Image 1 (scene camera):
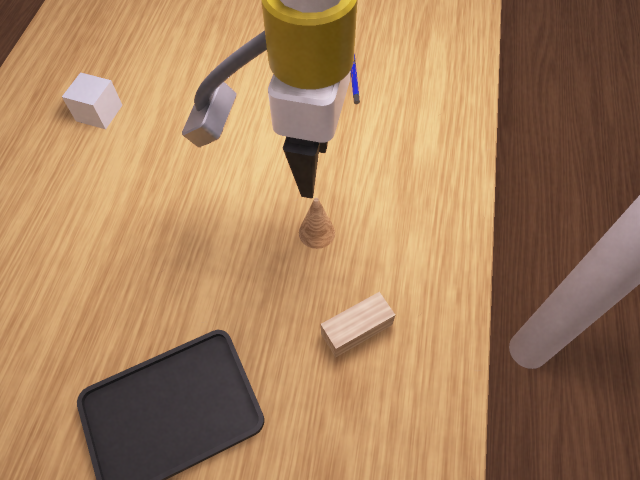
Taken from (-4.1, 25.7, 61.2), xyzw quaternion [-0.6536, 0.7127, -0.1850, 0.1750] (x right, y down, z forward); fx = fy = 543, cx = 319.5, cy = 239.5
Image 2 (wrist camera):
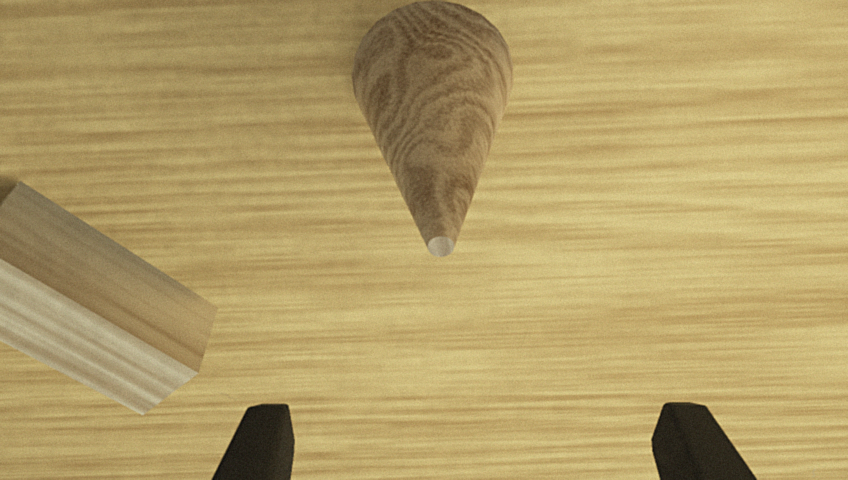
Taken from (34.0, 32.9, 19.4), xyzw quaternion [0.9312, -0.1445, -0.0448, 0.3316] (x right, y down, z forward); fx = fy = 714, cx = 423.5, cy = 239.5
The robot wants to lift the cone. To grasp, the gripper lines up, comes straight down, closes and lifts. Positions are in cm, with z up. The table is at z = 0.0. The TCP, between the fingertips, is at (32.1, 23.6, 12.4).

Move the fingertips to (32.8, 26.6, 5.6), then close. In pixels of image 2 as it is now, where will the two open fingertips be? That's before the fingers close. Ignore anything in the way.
(309, 57) and (589, 58)

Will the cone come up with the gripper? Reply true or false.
false

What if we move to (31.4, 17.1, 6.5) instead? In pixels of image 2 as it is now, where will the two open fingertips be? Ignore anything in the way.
(394, 387) and (600, 386)

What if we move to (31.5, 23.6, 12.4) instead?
(257, 430) and (619, 429)
